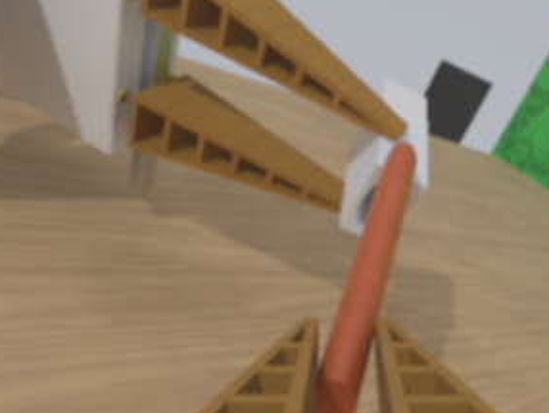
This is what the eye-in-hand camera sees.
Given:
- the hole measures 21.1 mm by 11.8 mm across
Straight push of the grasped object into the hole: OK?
Not yet. Swing the grasped object's tail end 8° right, pivoting on its tip. Roll it 16° clockwise, as seen from its tail end. Move the grasped object 4 mm left and 14 mm farther from the camera. Then push it straight in.
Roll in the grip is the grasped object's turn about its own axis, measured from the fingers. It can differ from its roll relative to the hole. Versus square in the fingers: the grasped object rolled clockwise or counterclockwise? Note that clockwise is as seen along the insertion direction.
Clockwise
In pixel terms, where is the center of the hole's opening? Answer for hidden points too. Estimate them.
(381, 207)
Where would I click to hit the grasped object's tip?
(398, 170)
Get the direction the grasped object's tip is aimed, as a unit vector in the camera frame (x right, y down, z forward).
[0.23, -0.71, 0.66]
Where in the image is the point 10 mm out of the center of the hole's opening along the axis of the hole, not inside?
(380, 229)
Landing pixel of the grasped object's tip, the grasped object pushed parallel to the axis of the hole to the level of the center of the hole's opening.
(399, 168)
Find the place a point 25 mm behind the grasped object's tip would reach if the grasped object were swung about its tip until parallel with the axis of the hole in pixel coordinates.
(396, 228)
